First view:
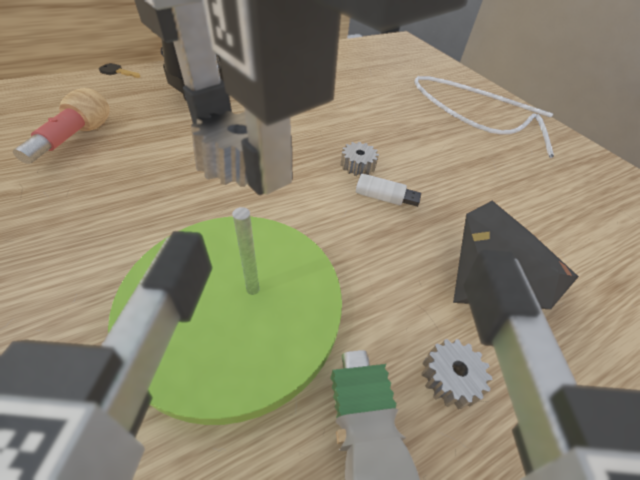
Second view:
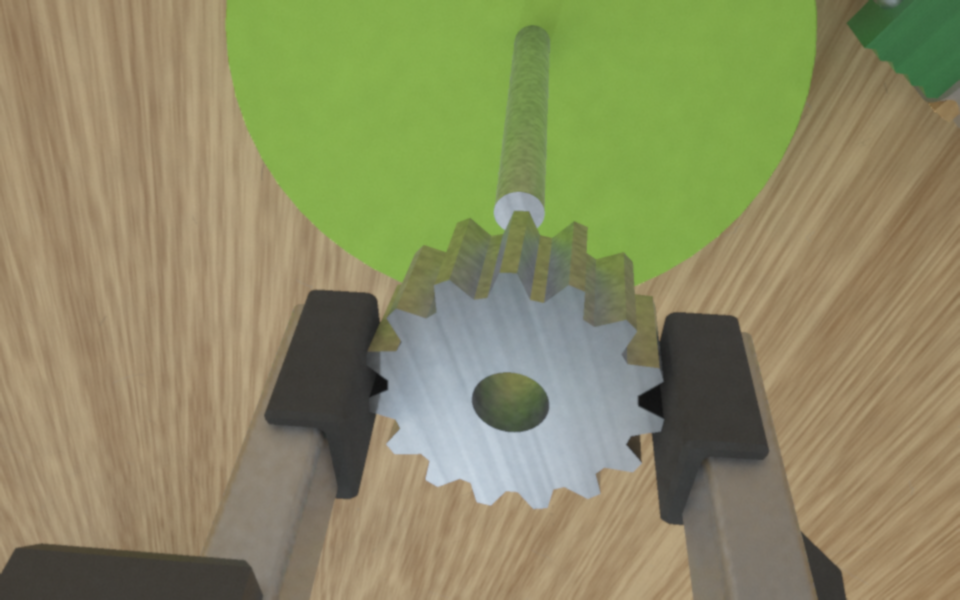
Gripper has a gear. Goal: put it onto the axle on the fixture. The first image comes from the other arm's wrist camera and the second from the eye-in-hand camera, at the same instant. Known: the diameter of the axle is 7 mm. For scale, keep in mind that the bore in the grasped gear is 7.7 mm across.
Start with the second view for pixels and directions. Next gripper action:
Tilt the gear's tail end 3.5 degrees right and 8.7 degrees to the far side, pivoting on its leading end. Shift the gear 1.3 mm left and 1.6 mm to the far side. Then push it straight on.

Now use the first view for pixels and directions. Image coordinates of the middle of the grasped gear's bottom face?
[239, 163]

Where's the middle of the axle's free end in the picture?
[241, 213]

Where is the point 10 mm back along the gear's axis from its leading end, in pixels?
[239, 136]

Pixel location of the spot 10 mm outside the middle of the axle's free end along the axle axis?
[238, 195]

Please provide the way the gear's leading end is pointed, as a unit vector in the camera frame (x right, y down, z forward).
[-0.15, 0.74, 0.65]

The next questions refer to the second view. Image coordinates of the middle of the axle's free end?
[519, 213]

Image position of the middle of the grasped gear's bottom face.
[522, 330]

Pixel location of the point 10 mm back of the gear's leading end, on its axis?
[512, 387]

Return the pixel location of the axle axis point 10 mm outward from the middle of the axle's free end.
[515, 258]

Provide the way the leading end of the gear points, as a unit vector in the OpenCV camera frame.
[0.14, -0.54, 0.83]

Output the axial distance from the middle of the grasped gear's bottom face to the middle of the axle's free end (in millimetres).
25.0

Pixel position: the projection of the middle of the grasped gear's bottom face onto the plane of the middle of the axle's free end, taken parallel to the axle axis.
[529, 204]

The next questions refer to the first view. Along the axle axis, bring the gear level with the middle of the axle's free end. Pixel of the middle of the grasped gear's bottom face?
[246, 213]
